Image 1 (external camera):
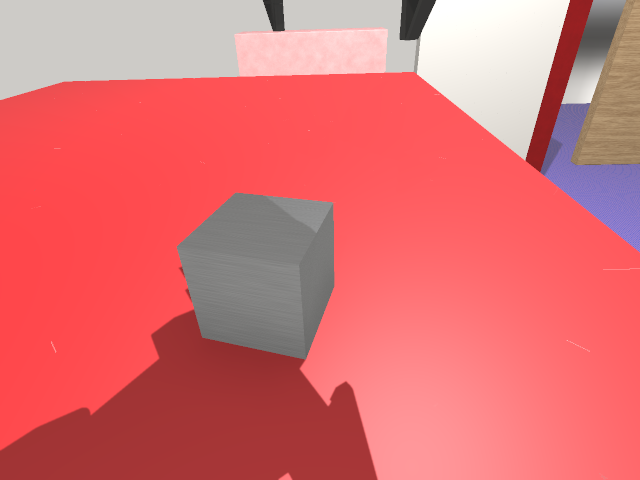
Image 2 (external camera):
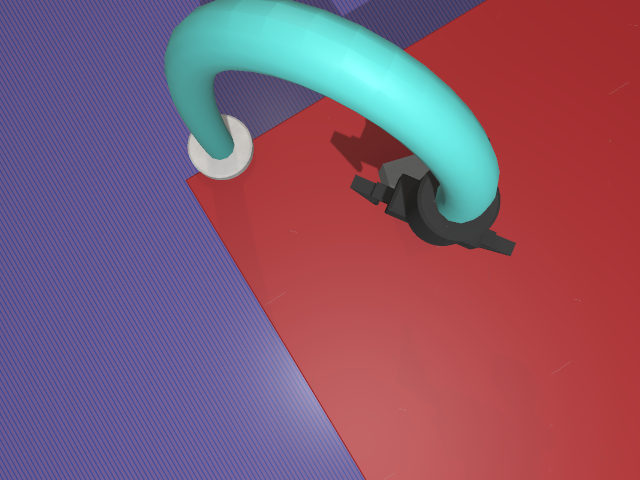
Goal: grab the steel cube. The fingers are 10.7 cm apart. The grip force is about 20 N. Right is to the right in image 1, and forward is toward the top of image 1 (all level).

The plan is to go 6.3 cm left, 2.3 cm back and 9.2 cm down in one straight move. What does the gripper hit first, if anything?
The steel cube
